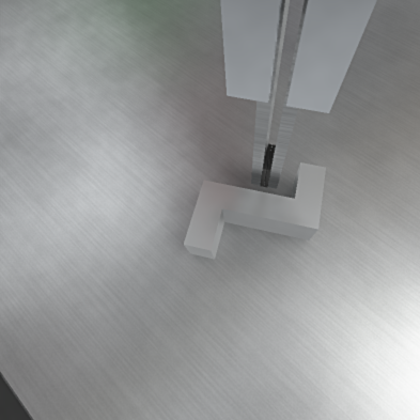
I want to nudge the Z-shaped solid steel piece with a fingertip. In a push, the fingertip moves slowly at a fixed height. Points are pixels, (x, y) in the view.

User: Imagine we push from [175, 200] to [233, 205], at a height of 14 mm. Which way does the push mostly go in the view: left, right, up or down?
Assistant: right

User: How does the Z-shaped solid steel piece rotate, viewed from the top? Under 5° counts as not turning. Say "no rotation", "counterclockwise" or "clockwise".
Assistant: no rotation
